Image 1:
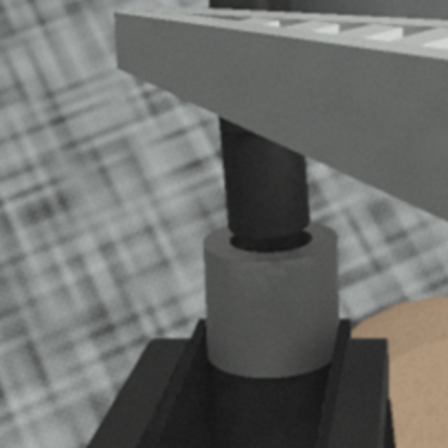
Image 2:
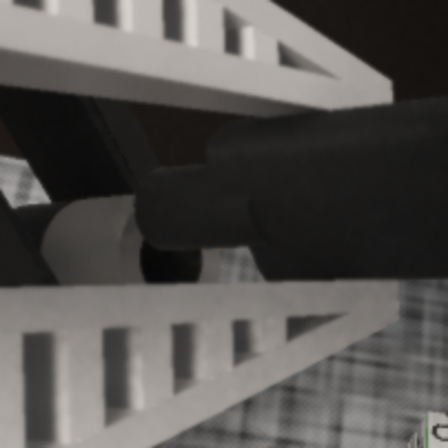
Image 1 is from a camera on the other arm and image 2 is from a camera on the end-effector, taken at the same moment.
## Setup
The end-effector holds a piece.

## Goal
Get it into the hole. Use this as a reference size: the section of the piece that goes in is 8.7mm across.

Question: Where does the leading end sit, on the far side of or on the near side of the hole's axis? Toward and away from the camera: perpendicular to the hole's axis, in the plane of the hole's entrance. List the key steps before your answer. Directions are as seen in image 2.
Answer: Image 2: leading end at (162, 209), hole at (172, 259)
Image 1: leading end at (269, 226), hole at (270, 239)
Let g be the gap along the axis, d the offset away from image 2's camera, and s the offset downward in image 2
s ≈ -5.4 mm
In image 2 it looks -0.8 mm out along the axis: 0.68 g + 0.73 d + 0.02 s = -0.8
In image 1 it looks 1.3 mm out along the axis: 0.95 g + 0.21 d + 0.25 s = 1.3
Solving: g = 3.8 mm, d = -4.5 mm
Final answer: Near side
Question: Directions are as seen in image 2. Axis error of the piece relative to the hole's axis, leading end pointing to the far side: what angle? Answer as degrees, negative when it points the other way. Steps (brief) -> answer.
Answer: If it were straight, the piece would be seen about 42° from end-on
It's seen about 46° from end-on
Its back end leans 46 - 42 = 4° to the far side, so its leading end points to the near side
Final answer: -4
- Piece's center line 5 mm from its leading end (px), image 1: (265, 180)
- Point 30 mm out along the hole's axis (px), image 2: (391, 249)
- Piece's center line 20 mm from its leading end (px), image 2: (317, 199)
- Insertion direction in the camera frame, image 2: [-0.82, 0.02, 0.57]
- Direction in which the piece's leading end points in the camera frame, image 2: [-0.86, 0.02, 0.52]
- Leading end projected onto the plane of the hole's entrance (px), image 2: (138, 211)
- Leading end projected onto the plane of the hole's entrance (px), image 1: (270, 260)
